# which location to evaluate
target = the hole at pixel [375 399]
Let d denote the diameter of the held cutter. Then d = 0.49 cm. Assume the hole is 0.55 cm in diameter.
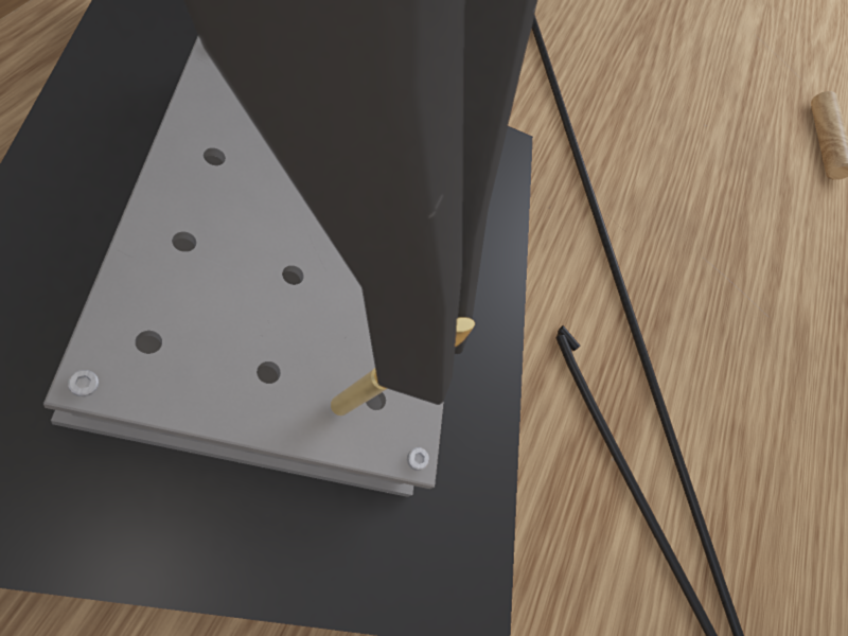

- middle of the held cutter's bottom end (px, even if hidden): (339, 405)
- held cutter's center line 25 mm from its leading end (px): (382, 377)
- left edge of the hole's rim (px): (365, 398)
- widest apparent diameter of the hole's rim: 22 px
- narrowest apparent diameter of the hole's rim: 20 px
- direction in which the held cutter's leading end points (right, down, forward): [-0.46, 0.35, 0.82]
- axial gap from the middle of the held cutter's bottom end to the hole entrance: 1 mm
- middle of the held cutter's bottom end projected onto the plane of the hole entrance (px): (338, 407)
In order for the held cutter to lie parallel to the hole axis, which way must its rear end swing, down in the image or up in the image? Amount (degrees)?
1° up
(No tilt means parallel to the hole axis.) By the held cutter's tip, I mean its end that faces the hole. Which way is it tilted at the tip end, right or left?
left
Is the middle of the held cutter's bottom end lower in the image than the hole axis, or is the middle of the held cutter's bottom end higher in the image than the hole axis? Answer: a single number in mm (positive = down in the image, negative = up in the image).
3
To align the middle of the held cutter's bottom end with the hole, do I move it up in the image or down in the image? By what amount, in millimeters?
3 mm up
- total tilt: 4°
